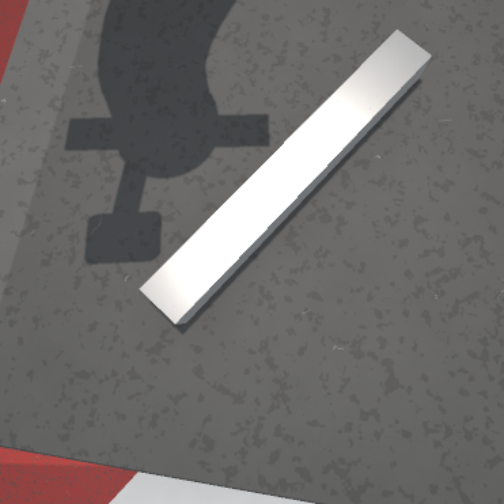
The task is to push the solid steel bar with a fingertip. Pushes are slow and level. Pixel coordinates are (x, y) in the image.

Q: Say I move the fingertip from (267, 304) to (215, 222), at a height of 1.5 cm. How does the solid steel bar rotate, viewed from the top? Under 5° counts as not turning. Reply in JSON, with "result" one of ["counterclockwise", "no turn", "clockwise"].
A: {"result": "clockwise"}

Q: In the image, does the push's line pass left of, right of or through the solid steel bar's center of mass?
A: Left of it

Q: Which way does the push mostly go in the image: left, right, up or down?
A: up
